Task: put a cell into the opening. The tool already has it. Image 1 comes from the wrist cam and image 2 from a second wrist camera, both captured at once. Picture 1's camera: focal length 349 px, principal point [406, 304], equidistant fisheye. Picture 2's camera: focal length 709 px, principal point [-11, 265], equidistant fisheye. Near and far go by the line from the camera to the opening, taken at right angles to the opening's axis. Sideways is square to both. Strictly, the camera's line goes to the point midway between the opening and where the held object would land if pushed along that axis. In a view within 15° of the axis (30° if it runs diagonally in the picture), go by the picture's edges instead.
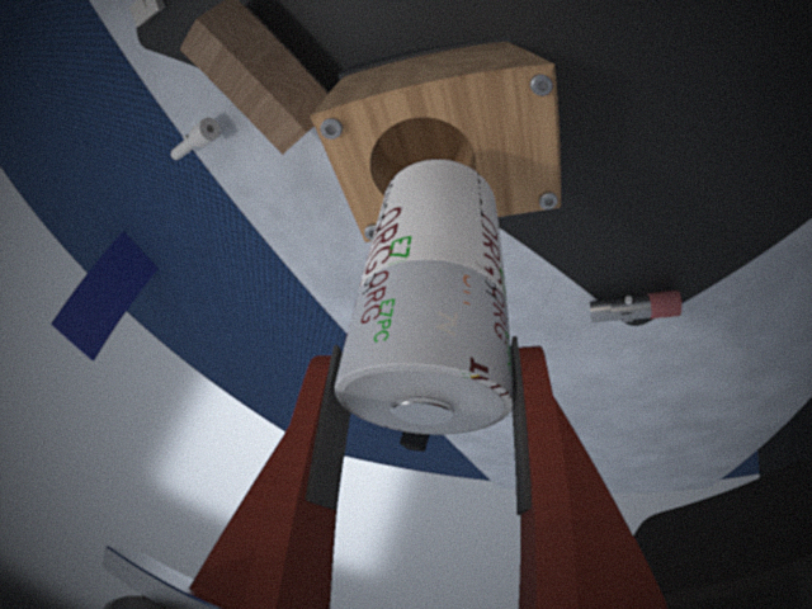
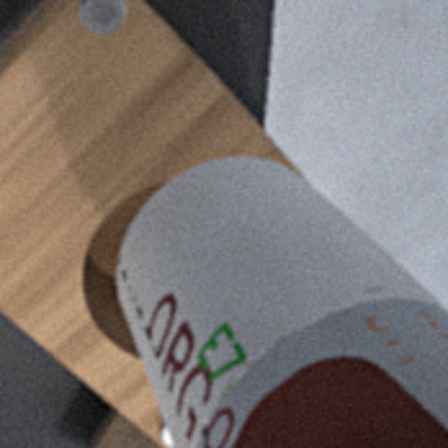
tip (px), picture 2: [228, 265]
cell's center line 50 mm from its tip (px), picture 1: [427, 357]
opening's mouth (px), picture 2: [183, 276]
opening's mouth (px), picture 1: [422, 166]

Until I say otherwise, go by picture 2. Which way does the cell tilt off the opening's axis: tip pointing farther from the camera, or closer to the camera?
closer

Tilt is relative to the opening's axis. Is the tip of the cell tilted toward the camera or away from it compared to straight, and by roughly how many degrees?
Toward the camera, 6°

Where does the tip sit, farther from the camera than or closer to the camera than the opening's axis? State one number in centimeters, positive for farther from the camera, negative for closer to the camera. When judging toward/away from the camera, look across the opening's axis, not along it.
-0.5

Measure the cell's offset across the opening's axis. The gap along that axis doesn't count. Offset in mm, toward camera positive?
5 mm

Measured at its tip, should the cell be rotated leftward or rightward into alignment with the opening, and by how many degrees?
Rightward, 3°

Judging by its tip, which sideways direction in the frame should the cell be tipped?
Right
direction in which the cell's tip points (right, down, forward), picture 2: [-0.03, -0.45, 0.89]
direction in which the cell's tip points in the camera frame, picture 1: [0.11, -0.78, 0.62]
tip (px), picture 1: [439, 208]
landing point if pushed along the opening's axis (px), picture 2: [209, 232]
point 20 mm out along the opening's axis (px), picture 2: [207, 336]
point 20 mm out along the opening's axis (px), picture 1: [424, 199]
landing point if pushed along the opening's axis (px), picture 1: [437, 186]

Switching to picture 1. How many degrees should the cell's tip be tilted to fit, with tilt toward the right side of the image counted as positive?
-6°
